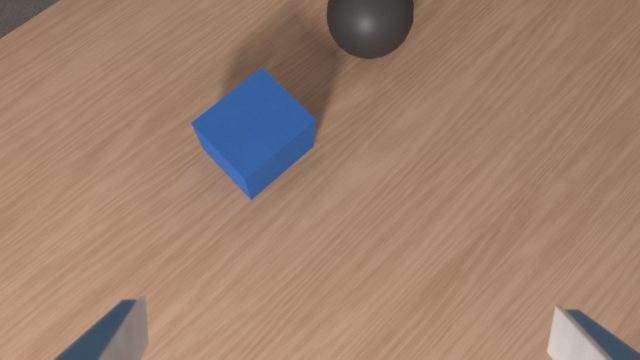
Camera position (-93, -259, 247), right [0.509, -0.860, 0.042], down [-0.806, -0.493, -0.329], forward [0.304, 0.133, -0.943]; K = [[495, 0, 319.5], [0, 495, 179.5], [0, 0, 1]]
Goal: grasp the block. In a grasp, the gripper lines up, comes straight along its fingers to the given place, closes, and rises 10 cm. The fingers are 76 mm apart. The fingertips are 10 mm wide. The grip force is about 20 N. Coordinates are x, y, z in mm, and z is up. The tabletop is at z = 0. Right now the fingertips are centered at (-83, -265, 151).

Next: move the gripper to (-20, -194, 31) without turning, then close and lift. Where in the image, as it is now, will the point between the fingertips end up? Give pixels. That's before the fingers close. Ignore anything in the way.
(261, 138)

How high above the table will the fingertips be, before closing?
31 mm

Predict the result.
It slips out of the fingers as they lift.

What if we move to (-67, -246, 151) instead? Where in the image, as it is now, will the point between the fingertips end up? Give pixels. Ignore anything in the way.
(307, 200)

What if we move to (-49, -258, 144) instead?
(393, 171)
